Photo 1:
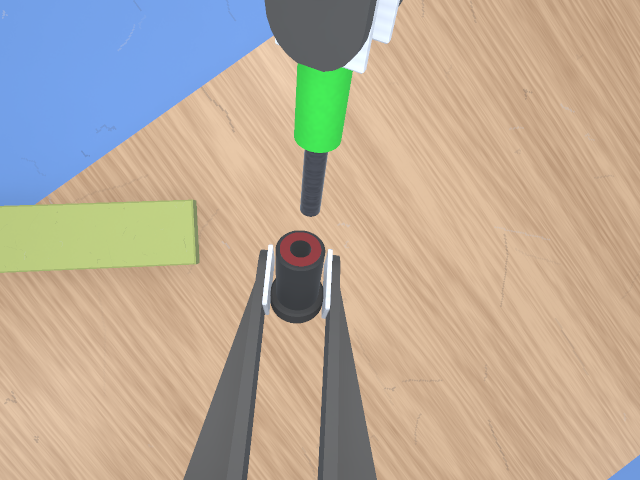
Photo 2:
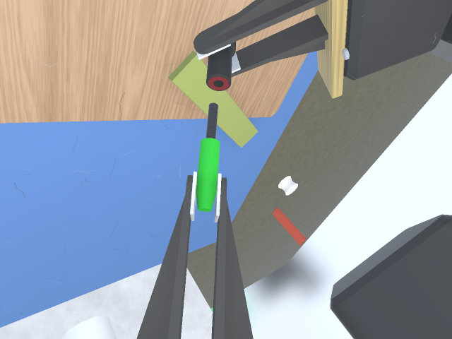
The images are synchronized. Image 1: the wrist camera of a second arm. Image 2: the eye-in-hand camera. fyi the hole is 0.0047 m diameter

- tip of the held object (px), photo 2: (213, 104)
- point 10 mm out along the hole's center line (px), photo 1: (302, 220)
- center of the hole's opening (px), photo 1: (300, 248)
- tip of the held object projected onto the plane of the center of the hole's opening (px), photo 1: (306, 245)
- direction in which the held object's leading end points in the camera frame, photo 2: [0.06, -0.93, 0.37]
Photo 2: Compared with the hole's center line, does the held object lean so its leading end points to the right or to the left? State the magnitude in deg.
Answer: 1 deg right
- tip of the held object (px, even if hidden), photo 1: (309, 211)
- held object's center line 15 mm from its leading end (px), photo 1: (316, 151)
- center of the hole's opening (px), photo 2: (218, 83)
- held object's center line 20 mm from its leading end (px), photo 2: (210, 147)
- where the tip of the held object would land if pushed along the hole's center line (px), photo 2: (215, 82)
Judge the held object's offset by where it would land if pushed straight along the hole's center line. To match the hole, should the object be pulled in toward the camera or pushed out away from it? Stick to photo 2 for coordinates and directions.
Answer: Pushed out
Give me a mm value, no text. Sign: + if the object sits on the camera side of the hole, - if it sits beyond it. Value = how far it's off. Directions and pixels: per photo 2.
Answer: 1
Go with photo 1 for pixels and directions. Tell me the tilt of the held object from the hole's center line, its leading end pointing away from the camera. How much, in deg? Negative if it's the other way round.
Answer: -1
